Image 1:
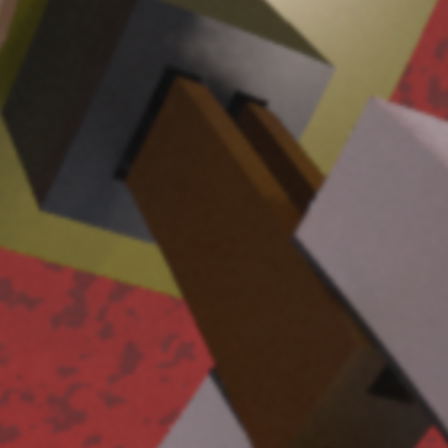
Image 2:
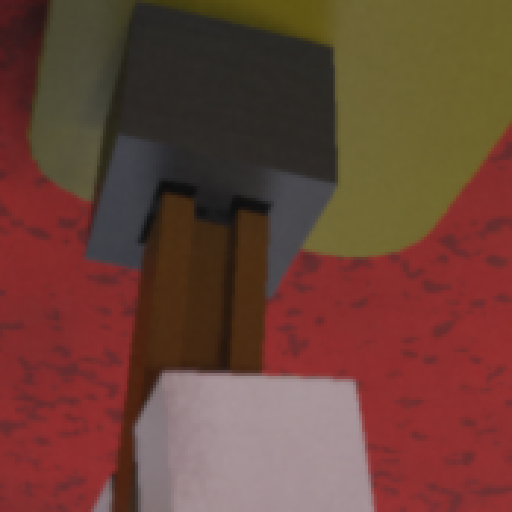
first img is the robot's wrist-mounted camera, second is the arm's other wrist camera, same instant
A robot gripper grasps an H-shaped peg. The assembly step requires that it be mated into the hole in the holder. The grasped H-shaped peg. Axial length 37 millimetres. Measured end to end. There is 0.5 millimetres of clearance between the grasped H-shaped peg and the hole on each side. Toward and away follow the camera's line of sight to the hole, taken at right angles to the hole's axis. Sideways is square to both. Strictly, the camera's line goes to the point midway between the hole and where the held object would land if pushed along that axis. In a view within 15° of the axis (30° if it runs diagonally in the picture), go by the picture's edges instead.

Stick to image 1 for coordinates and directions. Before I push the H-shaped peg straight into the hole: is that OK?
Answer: Yes. It's lined up and straight, so guide it straight in.
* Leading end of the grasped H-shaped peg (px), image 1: [199, 147]
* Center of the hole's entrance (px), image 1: [191, 140]
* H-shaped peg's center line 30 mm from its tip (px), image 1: [331, 359]
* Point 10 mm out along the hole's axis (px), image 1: [229, 197]
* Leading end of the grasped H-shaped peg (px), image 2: [204, 235]
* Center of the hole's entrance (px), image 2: [202, 223]
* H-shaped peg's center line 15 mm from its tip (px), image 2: [193, 360]
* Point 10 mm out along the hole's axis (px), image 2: [196, 303]
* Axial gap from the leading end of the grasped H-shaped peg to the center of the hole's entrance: 1.6 mm
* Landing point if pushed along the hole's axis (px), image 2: [204, 223]
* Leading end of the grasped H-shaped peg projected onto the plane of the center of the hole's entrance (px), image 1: [194, 138]
